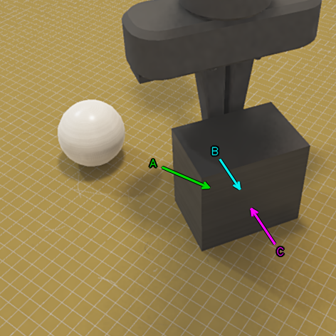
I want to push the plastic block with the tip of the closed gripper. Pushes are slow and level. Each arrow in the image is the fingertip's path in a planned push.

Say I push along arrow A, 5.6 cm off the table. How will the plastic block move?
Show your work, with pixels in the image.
The push goes from (162, 167) to (208, 187).
In the image, it goes mostly right.
The center of mass is at (237, 175). Projected to the push's height, it's at (238, 155).
The push's line passes below the center of mass.
Pushing right, below the center of mass, turns it counterclockwise.
Answer: It slides, and turns counterclockwise by about 25° (seen from above).
